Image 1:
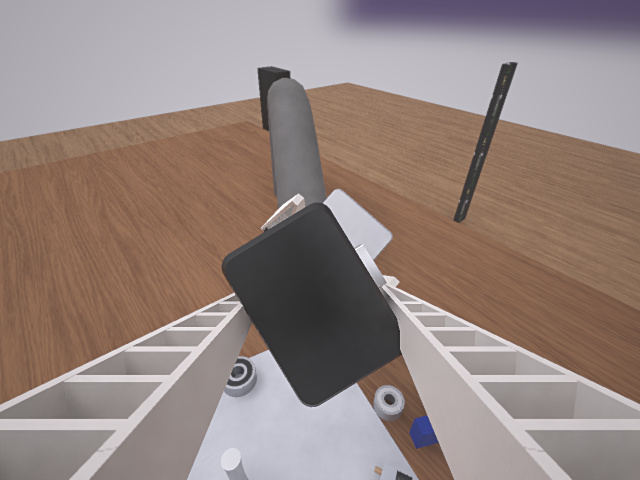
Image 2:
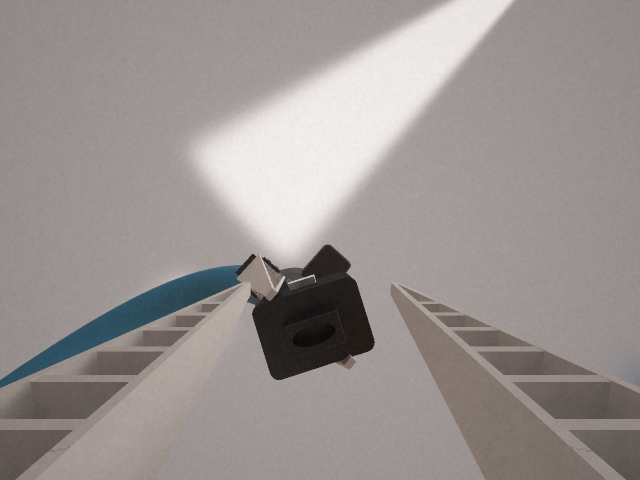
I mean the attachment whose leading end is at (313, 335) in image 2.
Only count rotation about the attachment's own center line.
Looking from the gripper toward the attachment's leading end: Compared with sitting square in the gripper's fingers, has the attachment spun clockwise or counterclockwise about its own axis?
Counterclockwise
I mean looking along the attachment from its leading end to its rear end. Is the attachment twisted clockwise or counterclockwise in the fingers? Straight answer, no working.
Clockwise
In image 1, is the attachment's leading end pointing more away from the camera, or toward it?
Away
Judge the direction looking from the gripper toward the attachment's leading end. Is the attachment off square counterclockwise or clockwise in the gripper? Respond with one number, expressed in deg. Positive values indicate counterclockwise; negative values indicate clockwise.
+31
